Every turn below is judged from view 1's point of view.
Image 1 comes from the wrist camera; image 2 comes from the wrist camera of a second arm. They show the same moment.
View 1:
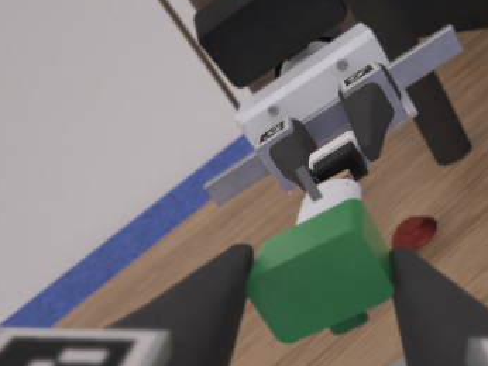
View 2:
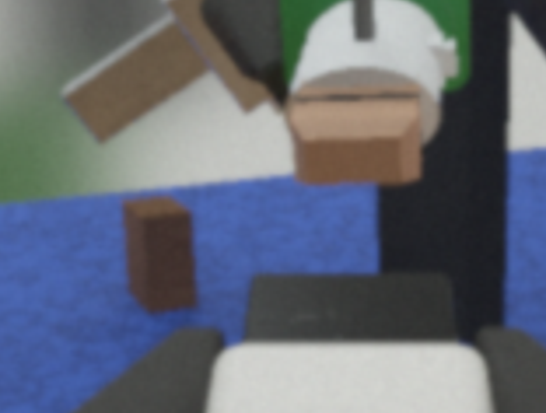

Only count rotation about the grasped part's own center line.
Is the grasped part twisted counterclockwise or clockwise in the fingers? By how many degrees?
counterclockwise, 31 degrees
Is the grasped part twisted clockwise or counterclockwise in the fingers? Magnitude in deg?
counterclockwise, 31 degrees
